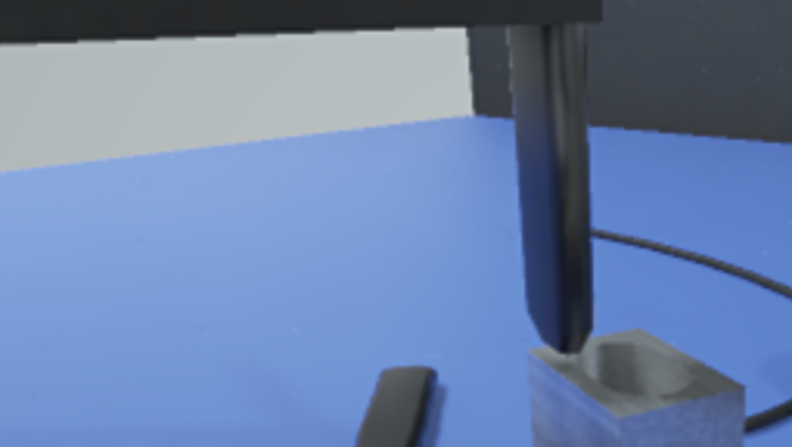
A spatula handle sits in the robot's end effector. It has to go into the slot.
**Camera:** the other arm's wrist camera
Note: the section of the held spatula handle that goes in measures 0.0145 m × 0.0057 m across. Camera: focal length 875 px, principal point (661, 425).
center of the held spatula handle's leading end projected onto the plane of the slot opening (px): (562, 369)
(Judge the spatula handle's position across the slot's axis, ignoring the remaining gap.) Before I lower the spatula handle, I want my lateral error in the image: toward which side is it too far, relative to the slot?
The left.
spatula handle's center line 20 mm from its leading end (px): (554, 200)
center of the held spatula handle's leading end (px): (561, 344)
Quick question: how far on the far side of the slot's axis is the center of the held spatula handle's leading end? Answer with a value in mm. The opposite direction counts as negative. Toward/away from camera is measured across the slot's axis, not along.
-0.4
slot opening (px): (630, 367)
